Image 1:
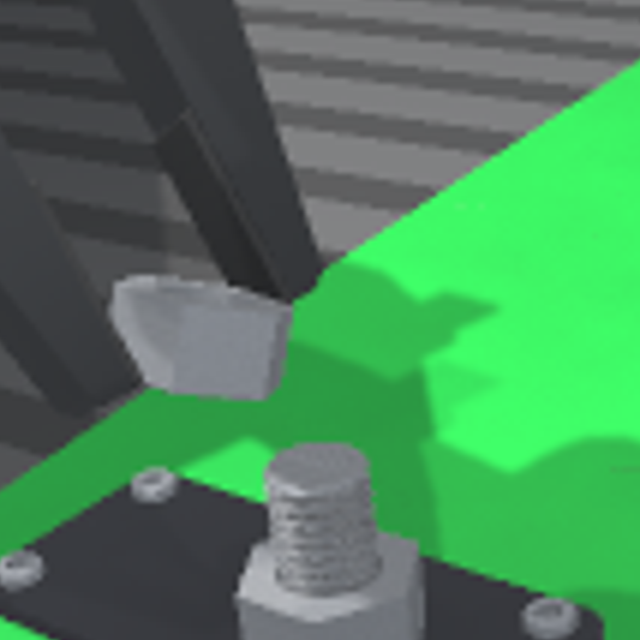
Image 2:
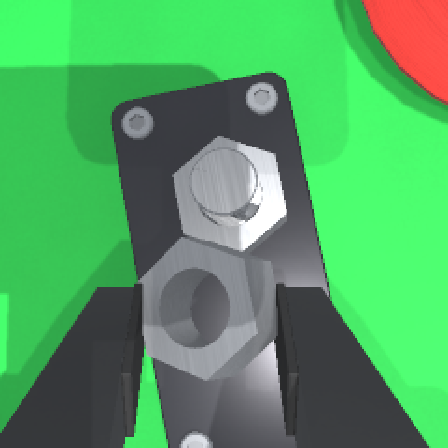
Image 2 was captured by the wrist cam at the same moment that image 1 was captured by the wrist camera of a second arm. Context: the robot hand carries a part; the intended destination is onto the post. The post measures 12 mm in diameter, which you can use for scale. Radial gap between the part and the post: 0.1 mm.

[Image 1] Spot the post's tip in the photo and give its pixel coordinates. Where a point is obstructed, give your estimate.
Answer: (315,465)

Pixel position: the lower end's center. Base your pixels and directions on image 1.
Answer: (192,379)

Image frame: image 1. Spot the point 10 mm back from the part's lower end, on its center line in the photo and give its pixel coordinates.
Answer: (206,295)

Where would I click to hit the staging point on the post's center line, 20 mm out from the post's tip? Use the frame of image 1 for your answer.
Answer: (295,297)

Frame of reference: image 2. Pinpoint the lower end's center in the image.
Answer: (224,308)

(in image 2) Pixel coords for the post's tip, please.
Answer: (223,181)

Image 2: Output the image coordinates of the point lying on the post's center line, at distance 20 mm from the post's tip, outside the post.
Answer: (211,157)

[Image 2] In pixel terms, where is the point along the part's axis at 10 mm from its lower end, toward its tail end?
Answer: (194,308)

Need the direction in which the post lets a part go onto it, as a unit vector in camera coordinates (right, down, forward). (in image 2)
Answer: [0.06, 0.19, 0.98]

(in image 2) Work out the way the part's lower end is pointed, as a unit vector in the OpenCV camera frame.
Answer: [0.43, 0.13, 0.89]

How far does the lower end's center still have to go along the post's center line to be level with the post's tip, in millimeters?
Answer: 4.0 mm

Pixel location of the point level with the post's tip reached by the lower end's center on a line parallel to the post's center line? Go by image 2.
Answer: (226,309)

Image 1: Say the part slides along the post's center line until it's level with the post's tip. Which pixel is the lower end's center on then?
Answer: (197,410)

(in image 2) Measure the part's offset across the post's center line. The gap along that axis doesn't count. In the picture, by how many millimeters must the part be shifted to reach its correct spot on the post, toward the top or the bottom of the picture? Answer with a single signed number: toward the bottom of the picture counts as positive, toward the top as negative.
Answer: -21.5 mm

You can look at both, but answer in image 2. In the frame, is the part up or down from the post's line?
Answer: It's down from the line in the frame.

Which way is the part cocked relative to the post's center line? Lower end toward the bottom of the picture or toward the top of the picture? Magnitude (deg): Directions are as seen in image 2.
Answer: up, 2 deg

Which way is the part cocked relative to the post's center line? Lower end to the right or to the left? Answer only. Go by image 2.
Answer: right

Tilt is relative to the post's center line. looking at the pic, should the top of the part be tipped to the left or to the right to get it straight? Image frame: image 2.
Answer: right

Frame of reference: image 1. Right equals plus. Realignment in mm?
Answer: 12.5 mm

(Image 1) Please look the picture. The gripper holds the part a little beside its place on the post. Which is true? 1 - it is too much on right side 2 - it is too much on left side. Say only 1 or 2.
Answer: 2
